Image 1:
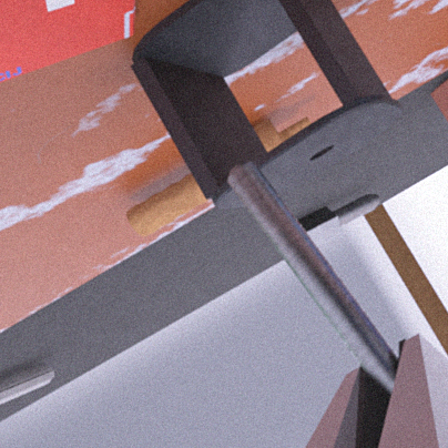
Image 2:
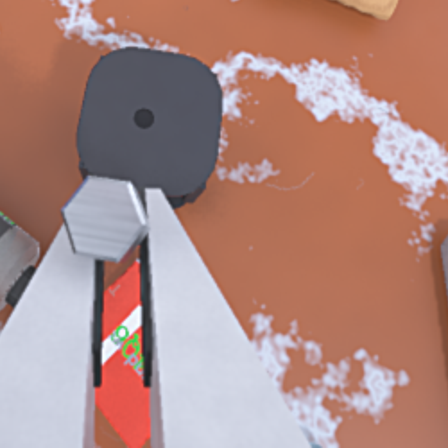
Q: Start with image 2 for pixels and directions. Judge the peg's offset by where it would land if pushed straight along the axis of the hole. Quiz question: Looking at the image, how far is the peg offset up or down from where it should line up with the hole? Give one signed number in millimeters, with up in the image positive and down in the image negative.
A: -27.5 mm
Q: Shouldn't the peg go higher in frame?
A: Yes
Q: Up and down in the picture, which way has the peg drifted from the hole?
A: Down
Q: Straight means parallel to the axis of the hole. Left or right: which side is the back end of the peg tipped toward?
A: Left
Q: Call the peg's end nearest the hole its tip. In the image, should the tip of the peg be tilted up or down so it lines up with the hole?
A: down
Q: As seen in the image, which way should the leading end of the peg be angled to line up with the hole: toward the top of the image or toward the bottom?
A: bottom
